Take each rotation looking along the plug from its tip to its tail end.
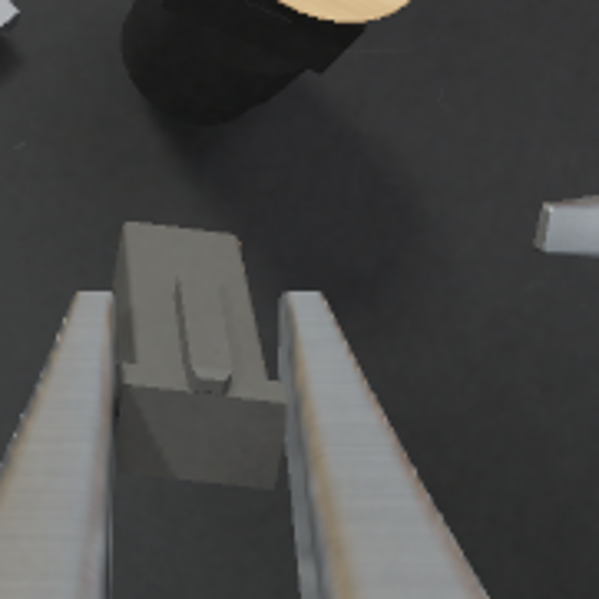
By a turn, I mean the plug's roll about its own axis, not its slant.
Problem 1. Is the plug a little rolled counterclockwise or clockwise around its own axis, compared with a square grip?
Counterclockwise

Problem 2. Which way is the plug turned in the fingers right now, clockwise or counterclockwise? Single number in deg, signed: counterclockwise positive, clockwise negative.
9.5
